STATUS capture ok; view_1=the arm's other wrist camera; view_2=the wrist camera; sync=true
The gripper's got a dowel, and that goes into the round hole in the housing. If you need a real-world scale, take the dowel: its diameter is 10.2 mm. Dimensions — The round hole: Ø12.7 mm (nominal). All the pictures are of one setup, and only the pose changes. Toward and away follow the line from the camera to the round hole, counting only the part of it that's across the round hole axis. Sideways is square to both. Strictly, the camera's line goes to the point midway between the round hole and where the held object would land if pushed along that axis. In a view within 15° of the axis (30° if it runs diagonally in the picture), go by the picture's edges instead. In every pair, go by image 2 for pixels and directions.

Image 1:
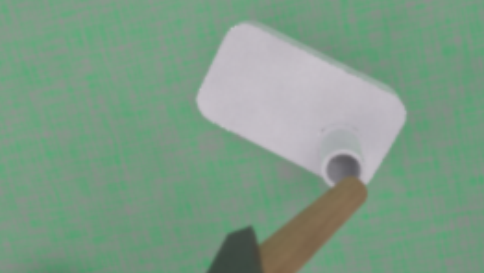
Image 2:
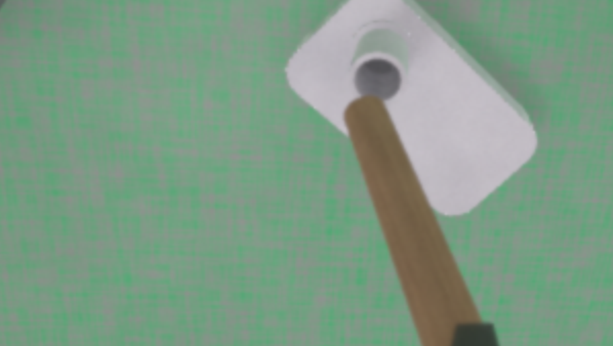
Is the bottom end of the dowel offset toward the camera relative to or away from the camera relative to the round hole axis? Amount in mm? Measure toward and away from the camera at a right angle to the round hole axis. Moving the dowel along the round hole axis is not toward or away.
away, 0.8 mm
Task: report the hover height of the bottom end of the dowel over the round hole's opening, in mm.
20.1 mm

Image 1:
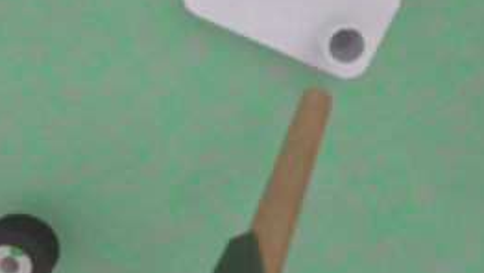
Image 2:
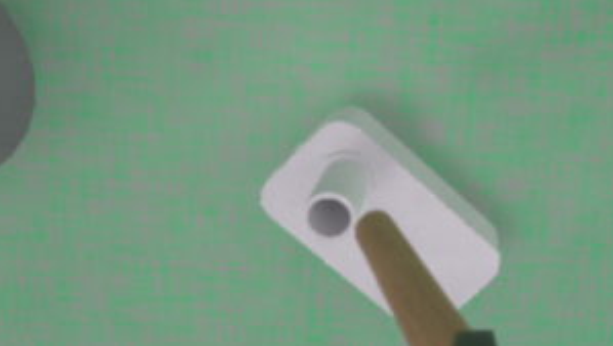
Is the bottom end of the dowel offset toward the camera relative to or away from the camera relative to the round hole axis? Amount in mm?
toward, 13.8 mm
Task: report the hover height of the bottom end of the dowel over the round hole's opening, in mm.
20.4 mm

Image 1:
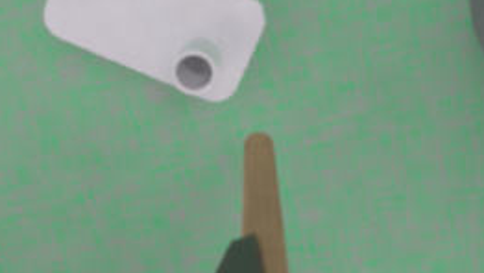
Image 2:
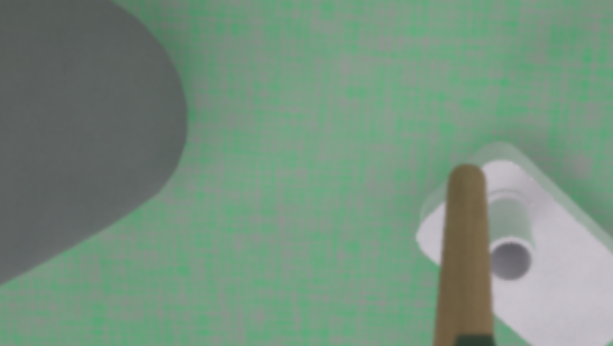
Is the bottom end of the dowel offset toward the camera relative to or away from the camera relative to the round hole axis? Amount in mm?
toward, 30.7 mm
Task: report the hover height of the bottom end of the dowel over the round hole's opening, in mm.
8.9 mm

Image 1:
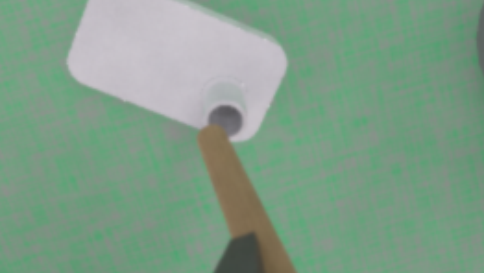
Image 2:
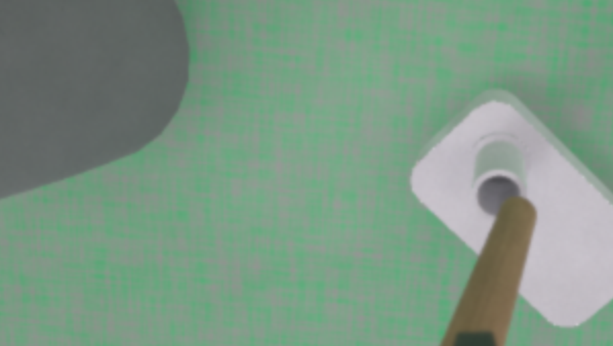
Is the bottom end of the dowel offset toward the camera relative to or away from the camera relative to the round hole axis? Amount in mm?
away, 0.1 mm
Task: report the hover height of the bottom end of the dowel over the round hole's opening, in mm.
10.6 mm
